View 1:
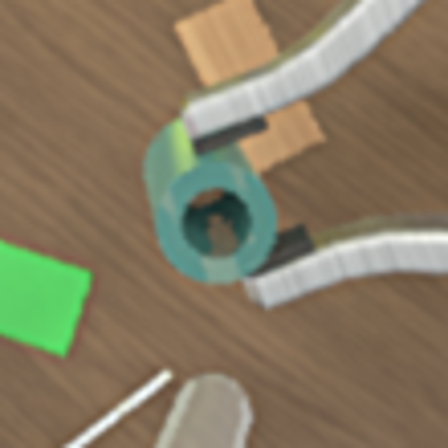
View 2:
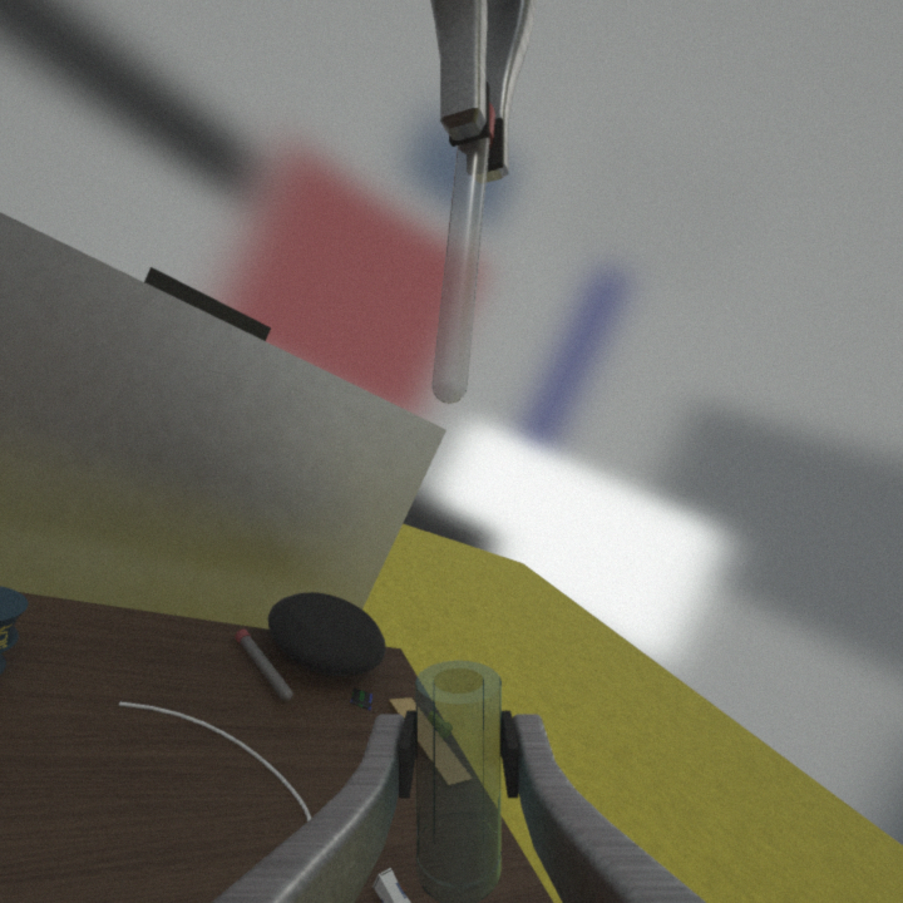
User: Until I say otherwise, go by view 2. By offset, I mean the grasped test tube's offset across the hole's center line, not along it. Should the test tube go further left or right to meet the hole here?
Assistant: right
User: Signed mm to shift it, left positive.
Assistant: -2.7 mm
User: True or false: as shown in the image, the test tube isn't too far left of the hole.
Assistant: False
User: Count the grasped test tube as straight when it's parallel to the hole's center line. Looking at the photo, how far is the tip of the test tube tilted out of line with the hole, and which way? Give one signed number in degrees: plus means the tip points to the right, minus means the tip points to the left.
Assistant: -5°
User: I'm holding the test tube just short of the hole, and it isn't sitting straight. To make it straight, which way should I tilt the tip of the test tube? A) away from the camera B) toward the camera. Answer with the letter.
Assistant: A
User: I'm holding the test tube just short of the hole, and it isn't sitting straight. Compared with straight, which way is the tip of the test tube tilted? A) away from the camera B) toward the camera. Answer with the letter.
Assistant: B
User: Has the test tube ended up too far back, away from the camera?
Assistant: Yes
